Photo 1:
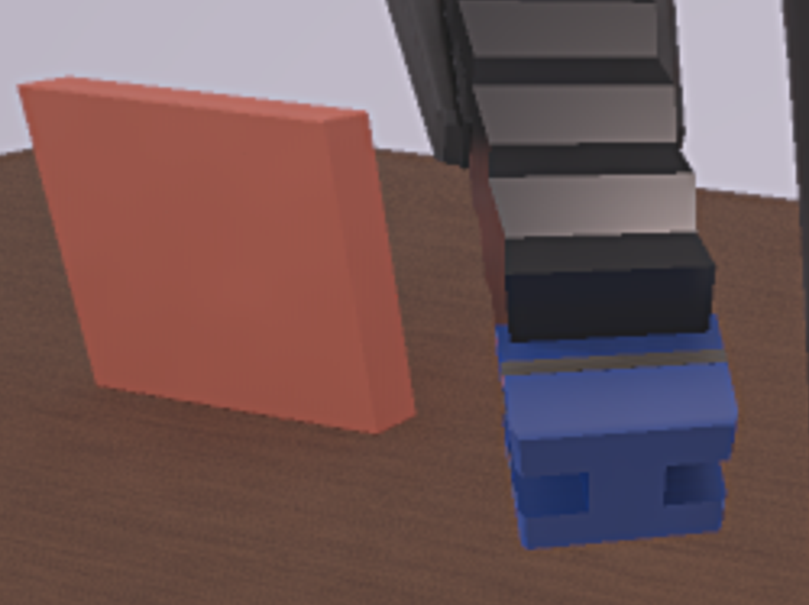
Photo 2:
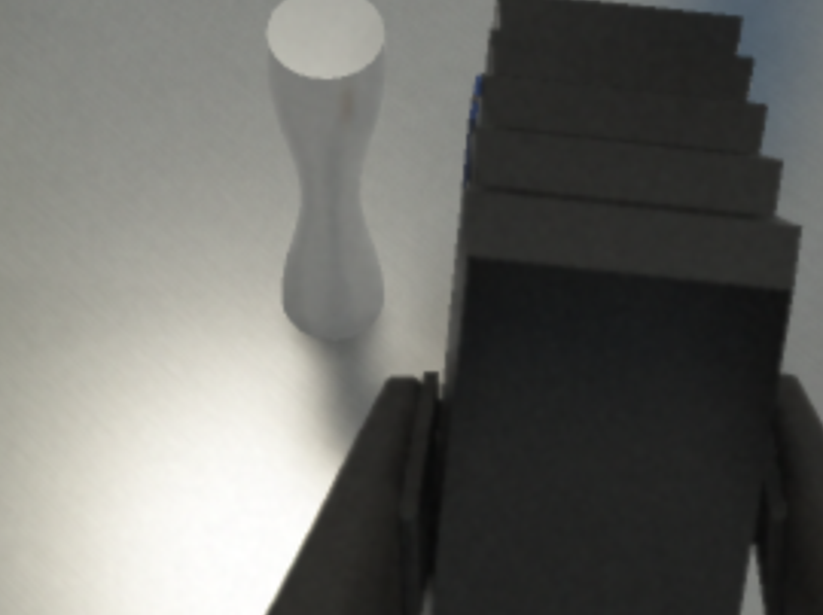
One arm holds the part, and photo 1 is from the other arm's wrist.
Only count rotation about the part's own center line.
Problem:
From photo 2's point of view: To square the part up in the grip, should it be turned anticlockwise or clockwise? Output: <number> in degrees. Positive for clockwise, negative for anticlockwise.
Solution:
-7
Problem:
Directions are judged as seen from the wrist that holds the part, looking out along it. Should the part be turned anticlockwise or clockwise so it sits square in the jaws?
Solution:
anticlockwise
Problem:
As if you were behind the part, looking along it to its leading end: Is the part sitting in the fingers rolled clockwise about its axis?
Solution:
yes
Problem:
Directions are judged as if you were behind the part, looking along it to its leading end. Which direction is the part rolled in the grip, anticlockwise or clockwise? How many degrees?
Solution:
clockwise, 7°
